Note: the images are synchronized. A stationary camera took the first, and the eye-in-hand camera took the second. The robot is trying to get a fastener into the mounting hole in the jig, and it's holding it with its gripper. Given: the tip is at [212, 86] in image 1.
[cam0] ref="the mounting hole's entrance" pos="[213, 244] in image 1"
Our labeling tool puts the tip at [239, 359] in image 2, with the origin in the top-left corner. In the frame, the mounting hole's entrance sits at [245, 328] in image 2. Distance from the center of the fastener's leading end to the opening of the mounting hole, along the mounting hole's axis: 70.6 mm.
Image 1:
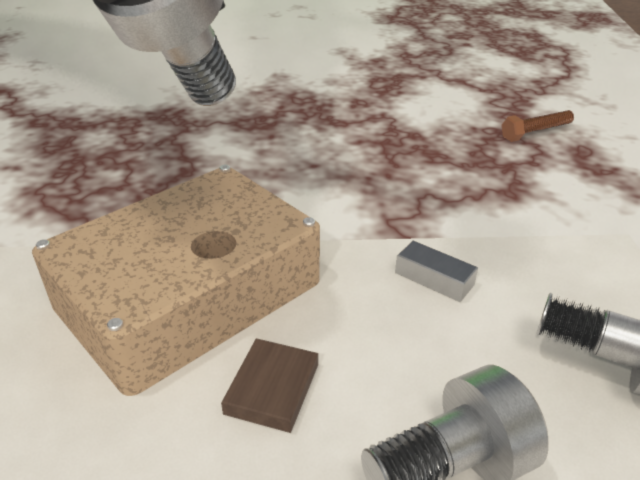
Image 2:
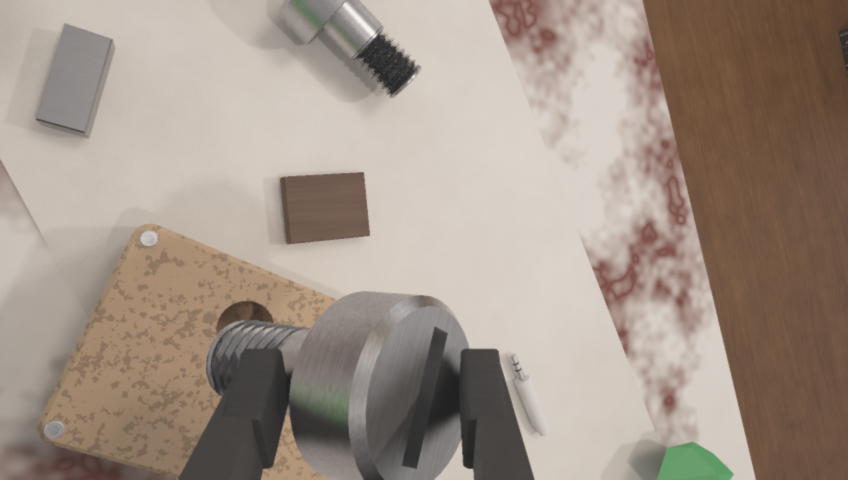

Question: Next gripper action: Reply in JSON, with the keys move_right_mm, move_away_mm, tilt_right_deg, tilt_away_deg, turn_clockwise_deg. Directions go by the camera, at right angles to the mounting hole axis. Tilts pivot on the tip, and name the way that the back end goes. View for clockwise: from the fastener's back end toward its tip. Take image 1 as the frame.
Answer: {"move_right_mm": -7.4, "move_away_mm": -6.7, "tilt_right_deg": 17, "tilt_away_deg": 25, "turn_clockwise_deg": 0}

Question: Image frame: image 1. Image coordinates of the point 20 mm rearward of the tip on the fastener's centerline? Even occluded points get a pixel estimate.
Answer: [192, 50]

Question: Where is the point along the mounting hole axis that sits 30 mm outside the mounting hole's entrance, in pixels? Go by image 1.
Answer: [206, 187]

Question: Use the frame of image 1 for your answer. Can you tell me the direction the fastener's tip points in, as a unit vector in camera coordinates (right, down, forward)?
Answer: [0.20, 0.41, 0.89]

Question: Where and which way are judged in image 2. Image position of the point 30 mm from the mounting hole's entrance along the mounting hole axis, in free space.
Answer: [257, 341]

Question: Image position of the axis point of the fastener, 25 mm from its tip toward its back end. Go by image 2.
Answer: [309, 373]

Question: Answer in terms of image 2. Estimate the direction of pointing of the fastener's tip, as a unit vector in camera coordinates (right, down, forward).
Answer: [-0.81, 0.00, 0.59]

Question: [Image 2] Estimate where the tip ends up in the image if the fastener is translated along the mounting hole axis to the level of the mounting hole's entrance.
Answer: [217, 323]

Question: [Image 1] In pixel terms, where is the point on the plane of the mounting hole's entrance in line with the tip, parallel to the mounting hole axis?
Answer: [229, 233]
